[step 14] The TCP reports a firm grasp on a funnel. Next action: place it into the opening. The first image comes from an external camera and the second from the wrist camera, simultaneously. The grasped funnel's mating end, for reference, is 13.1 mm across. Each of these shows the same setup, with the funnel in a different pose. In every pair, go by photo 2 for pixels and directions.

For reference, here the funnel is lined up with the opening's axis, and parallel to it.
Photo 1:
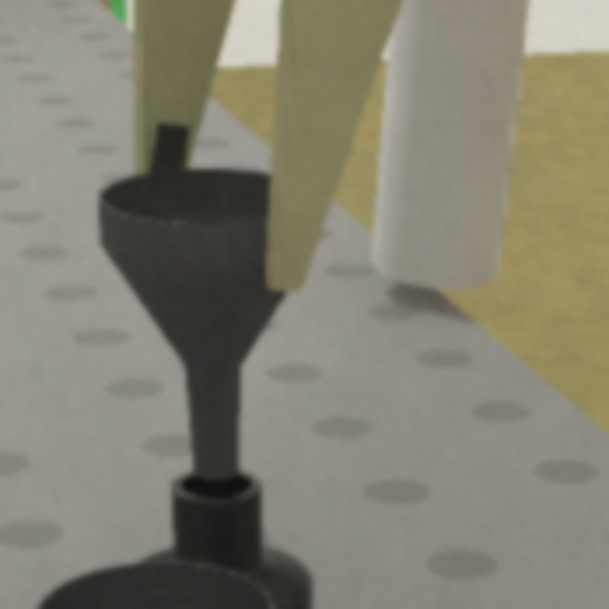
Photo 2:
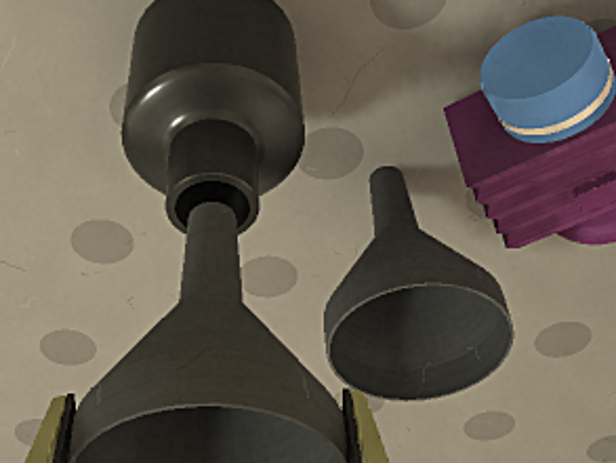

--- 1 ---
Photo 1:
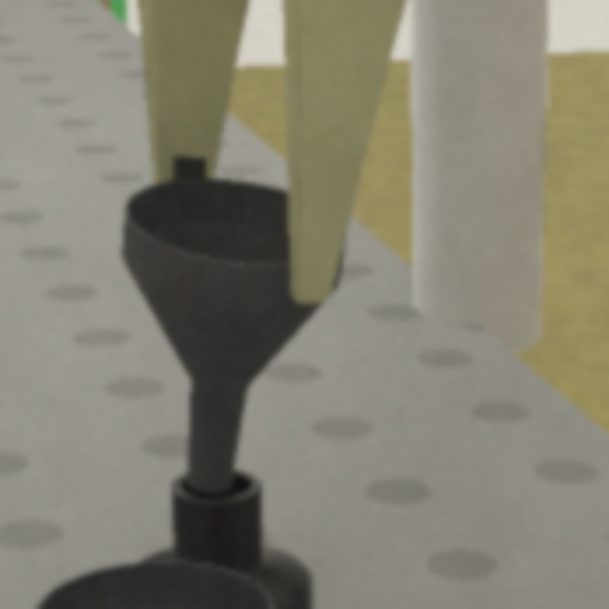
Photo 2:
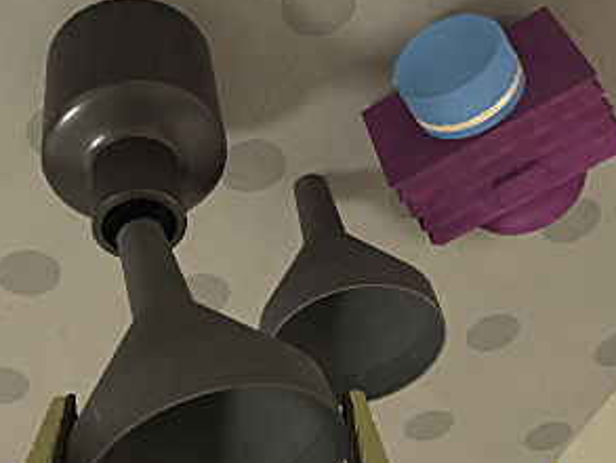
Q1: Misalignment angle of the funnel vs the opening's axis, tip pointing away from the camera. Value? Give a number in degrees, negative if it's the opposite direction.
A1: 2
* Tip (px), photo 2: (140, 236)
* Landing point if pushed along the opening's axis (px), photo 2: (140, 233)

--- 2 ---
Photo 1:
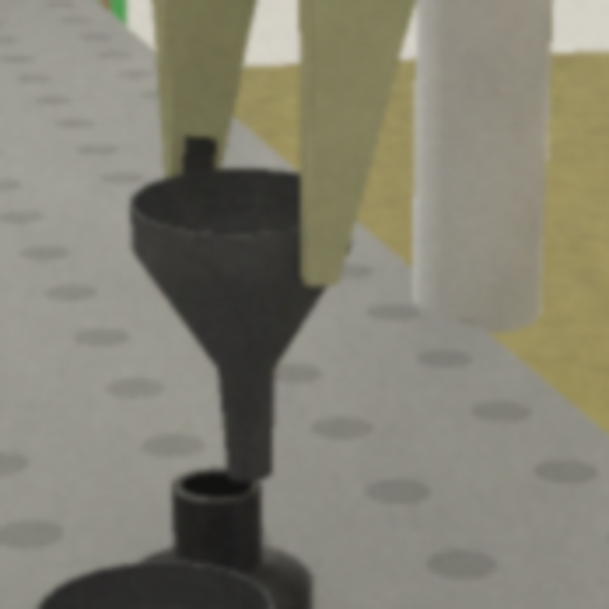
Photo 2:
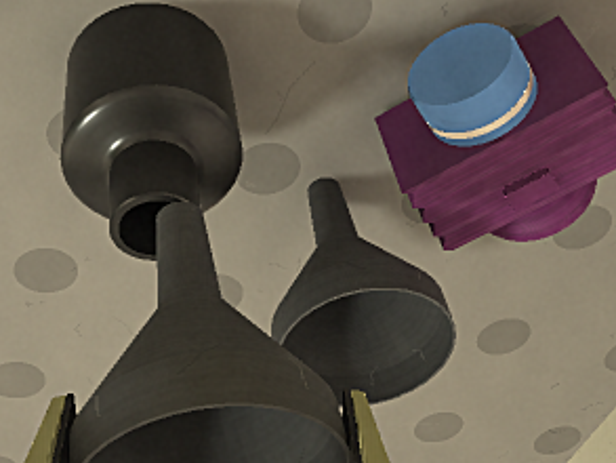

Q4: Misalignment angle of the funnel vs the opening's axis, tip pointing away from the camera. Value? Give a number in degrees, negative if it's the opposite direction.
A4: -2
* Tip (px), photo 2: (179, 218)
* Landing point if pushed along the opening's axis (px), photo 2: (179, 208)

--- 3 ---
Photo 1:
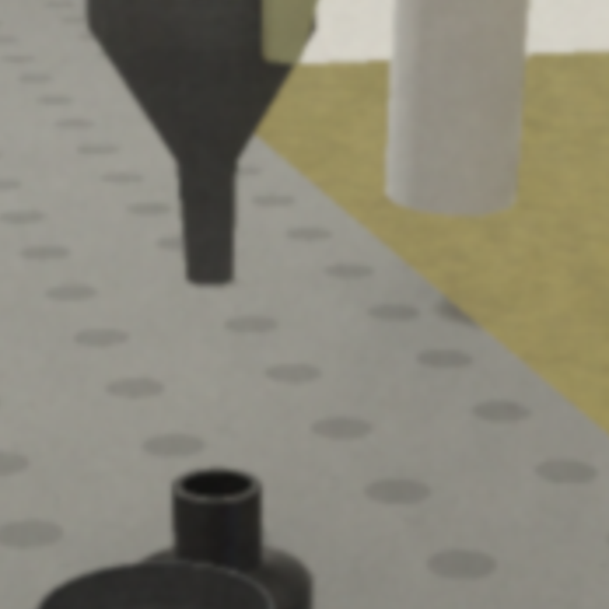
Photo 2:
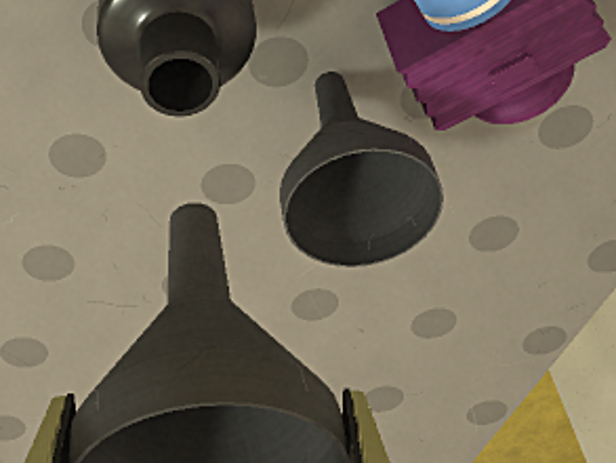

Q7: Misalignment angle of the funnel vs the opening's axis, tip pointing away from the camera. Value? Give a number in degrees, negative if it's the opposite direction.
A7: 0
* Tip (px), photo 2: (193, 220)
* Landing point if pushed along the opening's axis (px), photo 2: (185, 88)

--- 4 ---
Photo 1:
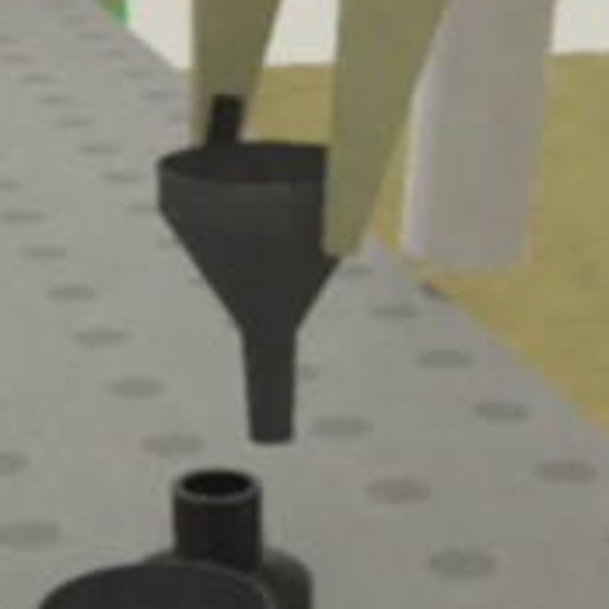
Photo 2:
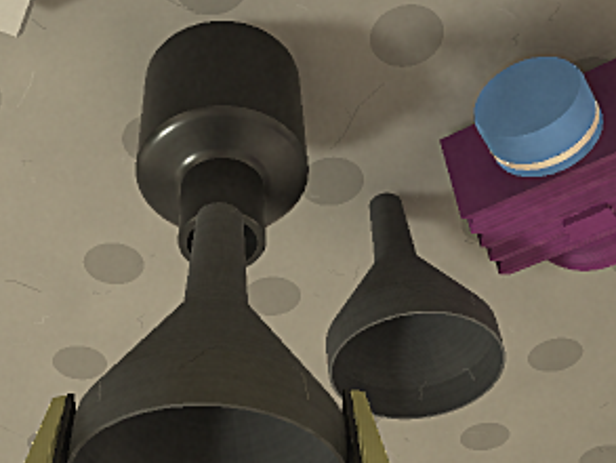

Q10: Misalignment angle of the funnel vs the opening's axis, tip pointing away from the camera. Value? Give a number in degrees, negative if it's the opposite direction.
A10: 0
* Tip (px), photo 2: (219, 219)
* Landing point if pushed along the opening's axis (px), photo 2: (219, 195)

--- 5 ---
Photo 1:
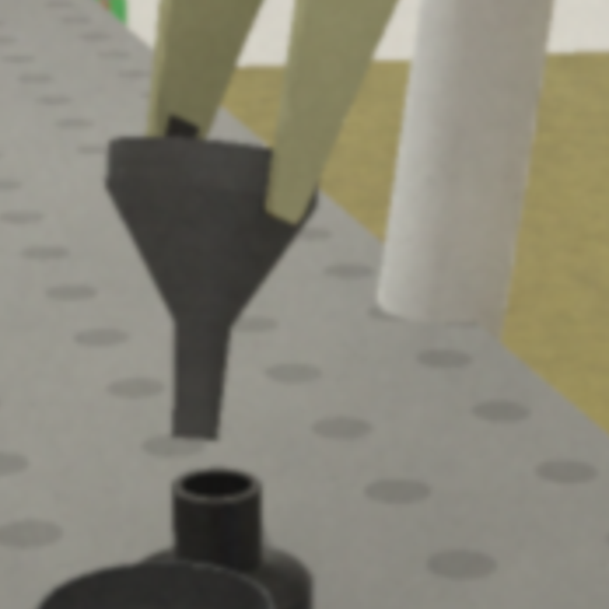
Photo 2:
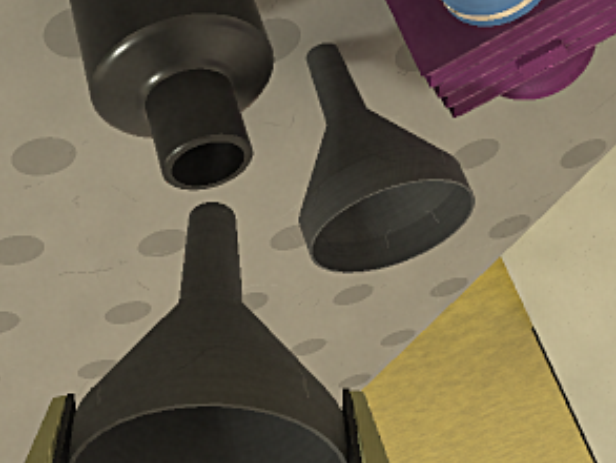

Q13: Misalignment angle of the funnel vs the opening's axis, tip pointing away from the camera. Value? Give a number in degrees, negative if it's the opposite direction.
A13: 18
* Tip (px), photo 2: (212, 219)
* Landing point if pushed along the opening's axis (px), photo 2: (200, 176)
